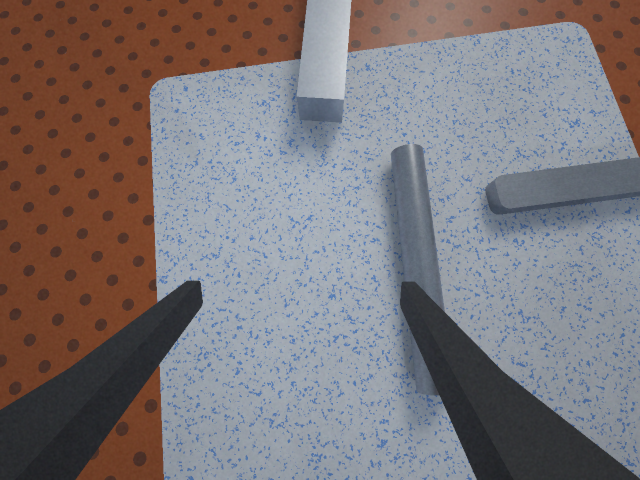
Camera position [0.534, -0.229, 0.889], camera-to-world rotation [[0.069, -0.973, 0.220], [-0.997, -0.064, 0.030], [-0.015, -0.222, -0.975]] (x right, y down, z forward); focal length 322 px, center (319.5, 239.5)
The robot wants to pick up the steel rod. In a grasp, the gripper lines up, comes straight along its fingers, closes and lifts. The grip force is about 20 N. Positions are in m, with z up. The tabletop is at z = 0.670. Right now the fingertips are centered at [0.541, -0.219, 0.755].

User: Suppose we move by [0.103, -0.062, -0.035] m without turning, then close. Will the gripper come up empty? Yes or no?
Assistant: Yes

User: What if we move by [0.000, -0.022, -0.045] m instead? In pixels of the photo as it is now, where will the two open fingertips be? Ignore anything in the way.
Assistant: [272, 300] and [422, 300]

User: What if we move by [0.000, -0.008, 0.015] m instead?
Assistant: [207, 290] and [432, 291]

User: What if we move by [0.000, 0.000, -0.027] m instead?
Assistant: [222, 295] and [387, 296]

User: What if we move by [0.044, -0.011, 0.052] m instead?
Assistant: [194, 127] and [483, 126]
